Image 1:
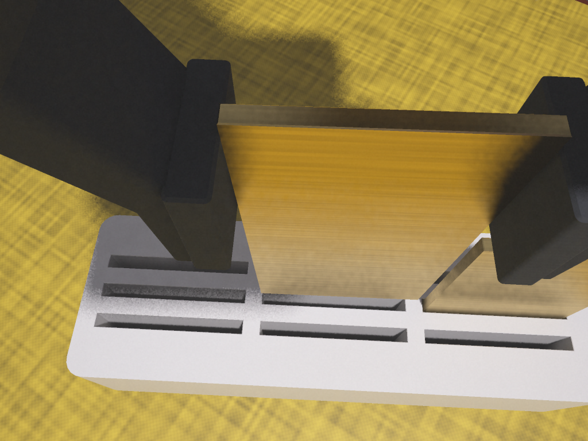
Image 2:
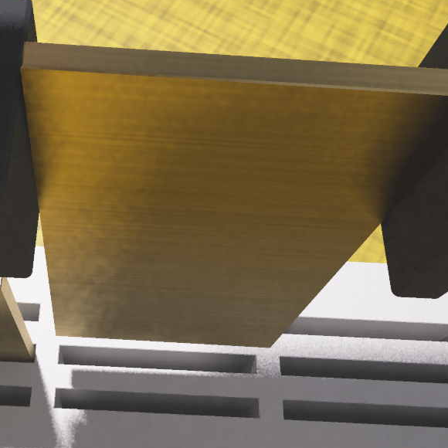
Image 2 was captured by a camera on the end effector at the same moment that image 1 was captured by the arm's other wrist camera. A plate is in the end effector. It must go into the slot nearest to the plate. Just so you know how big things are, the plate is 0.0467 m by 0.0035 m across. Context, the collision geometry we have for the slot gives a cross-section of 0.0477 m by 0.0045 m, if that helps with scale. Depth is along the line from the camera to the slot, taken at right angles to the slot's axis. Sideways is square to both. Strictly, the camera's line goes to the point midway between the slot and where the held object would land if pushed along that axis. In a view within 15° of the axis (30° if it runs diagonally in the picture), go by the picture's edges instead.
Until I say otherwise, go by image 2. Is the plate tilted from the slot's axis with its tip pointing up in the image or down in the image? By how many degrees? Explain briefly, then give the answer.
Tip at x=163, y=334
50 mm back along its center line: x=199, y=230
If it were straight, that would be at x=192, y=243
The difference has a component of 13.1 px up in the image
At about 6.18 px/mm, that's 13.1 / 6.18 = 2.1 mm
Its tail end leans asin(2.1 / 50) = 2° that way, so its tip points down in the image
=> Down, 2°
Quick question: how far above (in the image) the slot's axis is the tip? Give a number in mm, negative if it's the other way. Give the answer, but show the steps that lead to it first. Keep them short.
Tip at x=163, y=334, slot at x=157, y=359
Gap along the axis ≈ 16.1 mm
Pushed straight in, it lands at x=157, y=352
Its miss has a component of 7.1 px up in the image
Scale that way ≈ 4.14 px/mm
Offset = 7.1 / 4.14 = 1.7 mm
=> 1.7
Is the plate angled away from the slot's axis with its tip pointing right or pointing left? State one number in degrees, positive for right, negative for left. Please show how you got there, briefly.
Tip at x=163, y=334
50 mm back along its center line: x=199, y=230
If it were straight, that would be at x=192, y=243
The difference has a component of 8.5 px right
At about 6.73 px/mm, that's 8.5 / 6.73 = 1.3 mm
Its tail end leans asin(1.3 / 50) = 1° that way, so its tip points left
=> -1
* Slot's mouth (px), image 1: x=333, y=300
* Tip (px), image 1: x=339, y=291
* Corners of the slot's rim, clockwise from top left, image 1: x=262, y=290, x=405, y=297, x=405, y=311, x=261, y=303
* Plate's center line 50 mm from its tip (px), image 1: x=359, y=225
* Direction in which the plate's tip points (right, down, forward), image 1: [0.01, 0.41, 0.91]
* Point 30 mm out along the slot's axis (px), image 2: x=169, y=324
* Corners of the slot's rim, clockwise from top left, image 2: x=59, y=345, x=256, y=355, x=257, y=373, x=57, y=363
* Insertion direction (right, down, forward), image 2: [-0.02, 0.44, 0.90]
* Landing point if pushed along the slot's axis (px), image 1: x=333, y=305
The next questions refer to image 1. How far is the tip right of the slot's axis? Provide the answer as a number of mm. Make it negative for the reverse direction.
0.6
